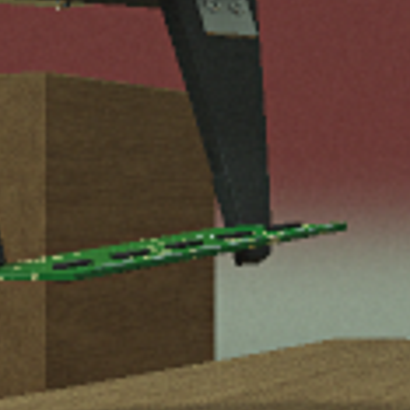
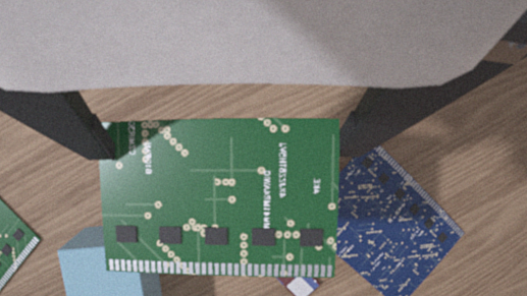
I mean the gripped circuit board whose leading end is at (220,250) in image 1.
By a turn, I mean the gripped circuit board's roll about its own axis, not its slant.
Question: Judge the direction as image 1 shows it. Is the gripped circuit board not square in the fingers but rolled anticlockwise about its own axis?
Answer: Yes
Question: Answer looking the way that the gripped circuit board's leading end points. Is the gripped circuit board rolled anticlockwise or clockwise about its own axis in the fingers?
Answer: Clockwise
